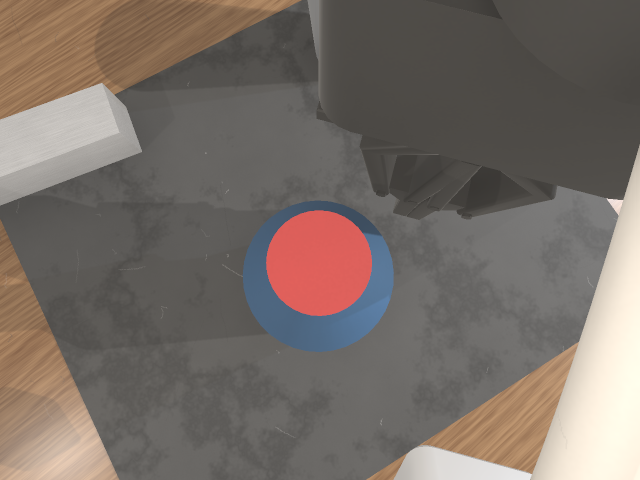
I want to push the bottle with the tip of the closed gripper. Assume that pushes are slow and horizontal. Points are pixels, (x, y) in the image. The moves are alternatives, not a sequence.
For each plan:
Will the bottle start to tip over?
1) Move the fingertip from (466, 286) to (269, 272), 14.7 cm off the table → Yes
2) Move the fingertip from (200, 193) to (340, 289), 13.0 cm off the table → Yes
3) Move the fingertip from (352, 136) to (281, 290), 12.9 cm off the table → Yes
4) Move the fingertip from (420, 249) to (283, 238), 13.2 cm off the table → Yes
